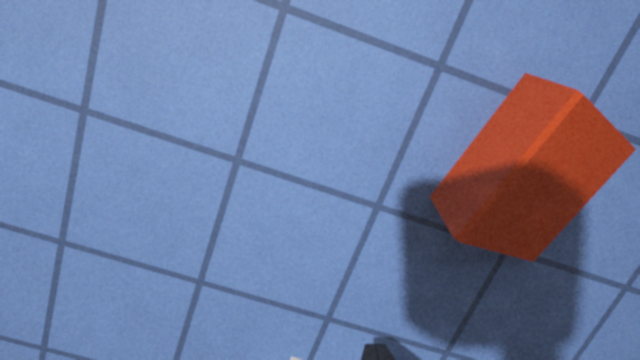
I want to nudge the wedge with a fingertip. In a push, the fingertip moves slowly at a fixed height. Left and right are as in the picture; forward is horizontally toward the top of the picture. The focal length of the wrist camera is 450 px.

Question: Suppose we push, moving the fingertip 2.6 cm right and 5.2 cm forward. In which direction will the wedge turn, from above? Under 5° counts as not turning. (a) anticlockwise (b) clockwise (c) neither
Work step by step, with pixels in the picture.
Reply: The push goes from (373, 355) to (477, 202).
In the picture, it goes mostly up.
The center of mass is at (527, 174). Projected to the push's height, it's at (532, 177).
The push's line passes left of the center of mass.
Pushing up, left of the center of mass, turns it clockwise.
Answer: b

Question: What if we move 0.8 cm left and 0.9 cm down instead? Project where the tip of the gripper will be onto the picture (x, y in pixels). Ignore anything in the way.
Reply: (346, 336)
